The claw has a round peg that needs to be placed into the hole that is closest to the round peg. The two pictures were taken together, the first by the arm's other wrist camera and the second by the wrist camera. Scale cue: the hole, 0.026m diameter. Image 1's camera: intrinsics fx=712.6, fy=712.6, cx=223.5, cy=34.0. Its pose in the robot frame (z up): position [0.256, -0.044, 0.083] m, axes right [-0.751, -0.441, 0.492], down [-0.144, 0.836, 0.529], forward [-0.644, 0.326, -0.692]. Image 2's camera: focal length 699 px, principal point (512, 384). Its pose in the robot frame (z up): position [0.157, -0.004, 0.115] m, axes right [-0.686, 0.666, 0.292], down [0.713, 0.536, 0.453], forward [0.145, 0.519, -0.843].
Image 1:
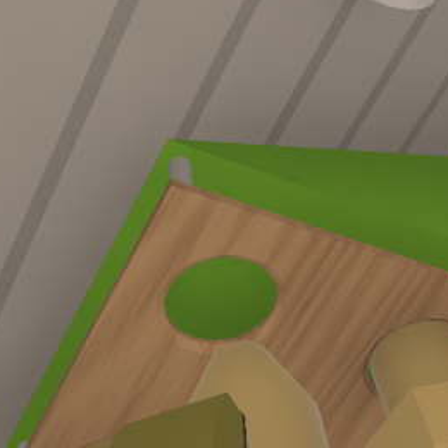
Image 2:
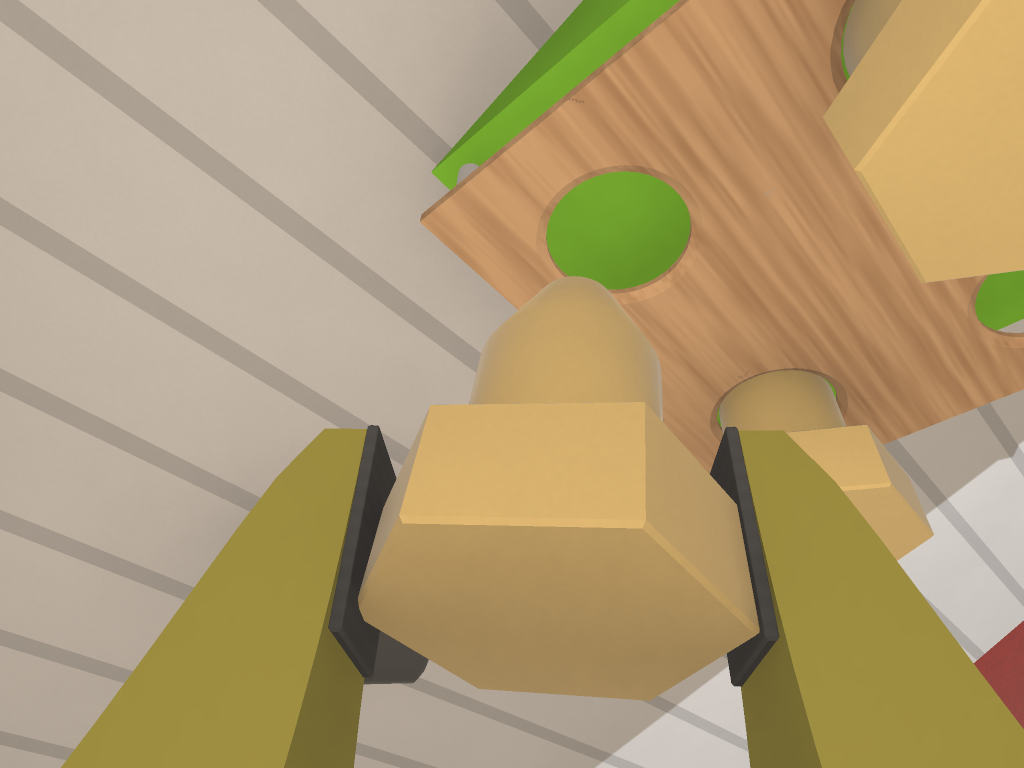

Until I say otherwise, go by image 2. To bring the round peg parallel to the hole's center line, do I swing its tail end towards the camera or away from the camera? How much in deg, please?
away, 1 degree

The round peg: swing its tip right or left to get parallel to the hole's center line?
left

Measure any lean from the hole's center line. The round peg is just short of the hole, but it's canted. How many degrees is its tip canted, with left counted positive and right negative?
-5°

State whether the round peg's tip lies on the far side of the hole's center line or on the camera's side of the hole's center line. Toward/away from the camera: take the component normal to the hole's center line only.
camera's side

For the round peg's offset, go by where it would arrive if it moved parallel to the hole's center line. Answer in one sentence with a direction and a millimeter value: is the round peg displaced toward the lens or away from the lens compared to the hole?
It is displaced 5.6 mm toward the lens.
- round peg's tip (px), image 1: (240, 364)
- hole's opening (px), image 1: (221, 306)
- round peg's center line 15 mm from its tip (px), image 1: (250, 432)
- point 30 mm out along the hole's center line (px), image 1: (239, 427)
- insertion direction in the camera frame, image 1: [-0.11, -0.41, 0.90]
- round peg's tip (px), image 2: (575, 307)
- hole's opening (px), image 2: (618, 241)
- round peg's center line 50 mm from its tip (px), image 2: (544, 619)
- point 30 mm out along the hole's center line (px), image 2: (631, 356)
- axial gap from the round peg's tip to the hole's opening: 24.2 mm
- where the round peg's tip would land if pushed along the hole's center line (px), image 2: (572, 218)
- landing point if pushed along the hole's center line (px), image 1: (225, 273)

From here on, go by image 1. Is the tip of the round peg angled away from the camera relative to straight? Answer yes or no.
yes

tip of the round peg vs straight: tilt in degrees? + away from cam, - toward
+5°

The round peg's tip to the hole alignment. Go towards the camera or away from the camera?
away

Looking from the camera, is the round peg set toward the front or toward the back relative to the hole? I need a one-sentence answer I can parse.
It is set toward the front.
